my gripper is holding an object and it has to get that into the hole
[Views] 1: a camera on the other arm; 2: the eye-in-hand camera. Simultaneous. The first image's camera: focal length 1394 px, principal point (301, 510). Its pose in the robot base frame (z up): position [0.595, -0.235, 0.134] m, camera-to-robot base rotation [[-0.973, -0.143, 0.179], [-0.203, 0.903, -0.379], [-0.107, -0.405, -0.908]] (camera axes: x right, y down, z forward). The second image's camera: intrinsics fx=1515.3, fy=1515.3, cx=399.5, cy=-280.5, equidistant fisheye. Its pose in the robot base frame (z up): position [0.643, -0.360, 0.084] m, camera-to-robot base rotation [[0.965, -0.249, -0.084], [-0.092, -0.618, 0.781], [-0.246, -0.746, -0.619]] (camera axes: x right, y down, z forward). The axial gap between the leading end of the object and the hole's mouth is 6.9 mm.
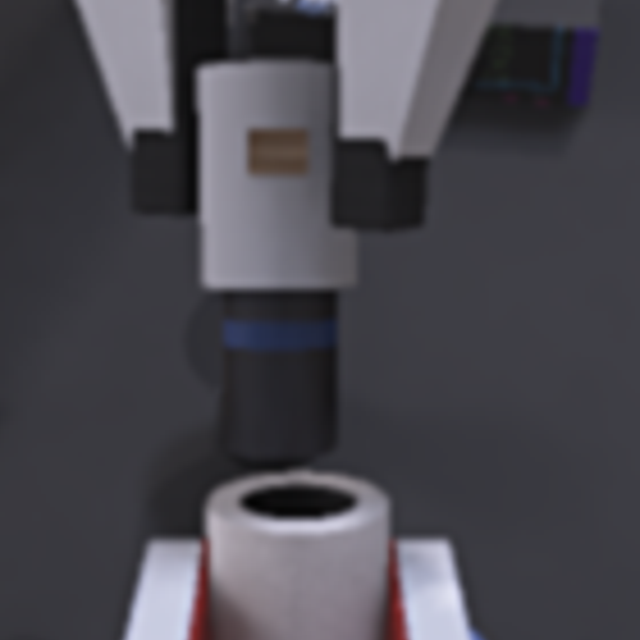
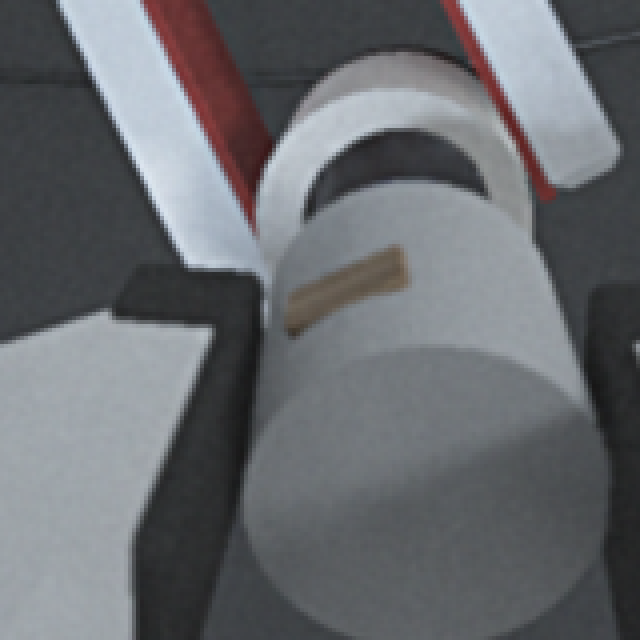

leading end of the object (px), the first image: (281, 450)
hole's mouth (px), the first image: (298, 501)
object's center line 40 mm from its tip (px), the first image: (278, 82)
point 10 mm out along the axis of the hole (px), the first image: (298, 418)
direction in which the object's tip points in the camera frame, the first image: [0.01, 0.98, 0.22]
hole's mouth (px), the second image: (394, 223)
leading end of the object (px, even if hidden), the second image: (400, 208)
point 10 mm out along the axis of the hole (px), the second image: (389, 258)
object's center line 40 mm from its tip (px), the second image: (427, 493)
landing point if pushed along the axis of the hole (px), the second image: (403, 186)
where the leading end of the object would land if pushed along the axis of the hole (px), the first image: (281, 508)
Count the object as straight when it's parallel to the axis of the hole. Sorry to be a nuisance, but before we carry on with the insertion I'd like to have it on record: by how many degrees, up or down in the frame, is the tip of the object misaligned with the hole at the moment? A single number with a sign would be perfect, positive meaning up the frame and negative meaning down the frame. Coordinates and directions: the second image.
+6.1°
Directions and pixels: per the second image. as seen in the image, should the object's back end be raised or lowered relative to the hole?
it should be raised.
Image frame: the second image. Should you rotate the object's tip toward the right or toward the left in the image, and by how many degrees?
Toward the right, 3.4°
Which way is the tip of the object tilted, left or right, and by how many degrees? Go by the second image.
Left, 3.4 degrees
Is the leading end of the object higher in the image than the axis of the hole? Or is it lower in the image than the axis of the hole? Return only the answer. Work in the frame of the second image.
higher
